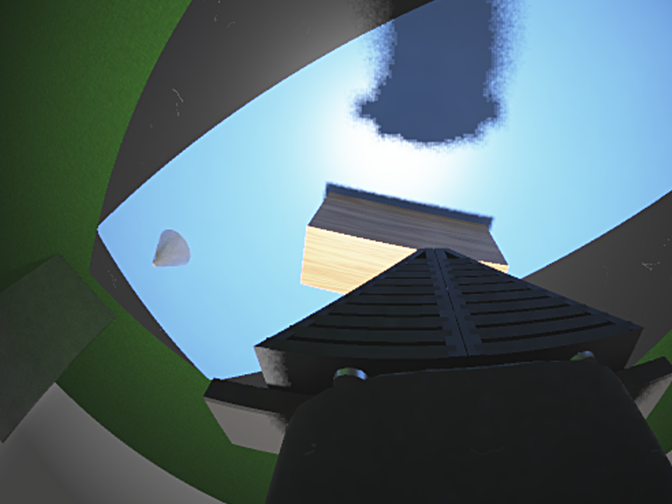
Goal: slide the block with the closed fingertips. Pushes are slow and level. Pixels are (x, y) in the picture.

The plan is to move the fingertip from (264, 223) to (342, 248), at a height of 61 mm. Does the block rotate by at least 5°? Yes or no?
No
